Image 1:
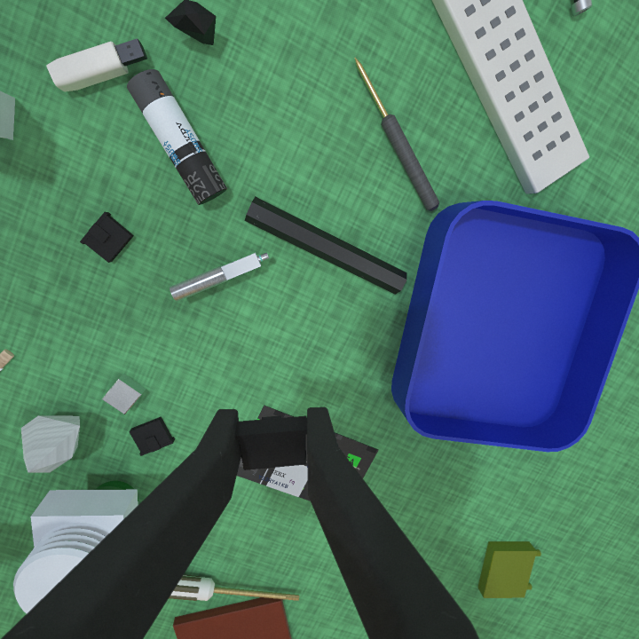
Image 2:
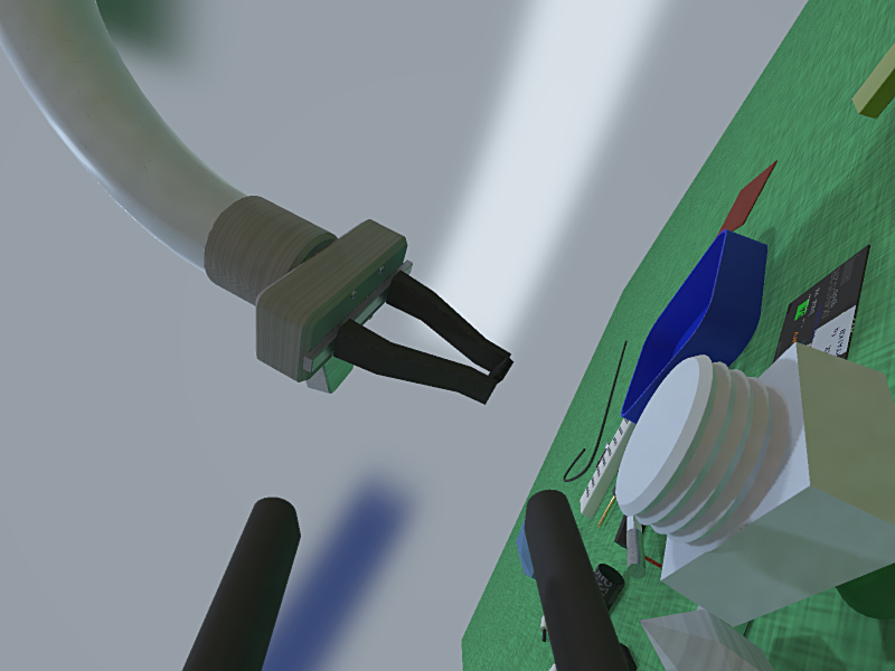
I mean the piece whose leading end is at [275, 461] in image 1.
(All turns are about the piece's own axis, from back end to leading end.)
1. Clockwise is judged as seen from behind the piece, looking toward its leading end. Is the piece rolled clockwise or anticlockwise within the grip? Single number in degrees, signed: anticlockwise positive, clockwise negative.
4

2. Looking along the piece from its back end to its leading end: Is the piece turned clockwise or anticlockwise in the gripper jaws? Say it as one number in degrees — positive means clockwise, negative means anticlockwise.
-4

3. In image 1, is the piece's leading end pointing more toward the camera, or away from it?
Away

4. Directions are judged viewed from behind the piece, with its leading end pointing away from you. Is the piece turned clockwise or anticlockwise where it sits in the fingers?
Anticlockwise
